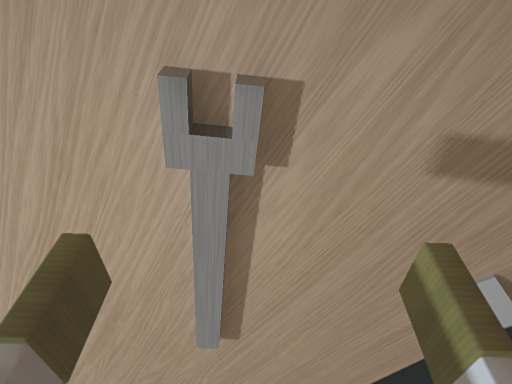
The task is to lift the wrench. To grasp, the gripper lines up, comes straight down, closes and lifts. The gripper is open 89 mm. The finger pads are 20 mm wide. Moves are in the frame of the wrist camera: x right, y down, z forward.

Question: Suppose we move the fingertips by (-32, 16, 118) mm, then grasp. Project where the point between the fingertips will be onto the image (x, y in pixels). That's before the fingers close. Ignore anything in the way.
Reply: (208, 247)

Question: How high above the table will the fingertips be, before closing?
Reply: 8 mm

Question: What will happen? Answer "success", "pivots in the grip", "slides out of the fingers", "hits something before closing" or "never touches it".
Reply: success
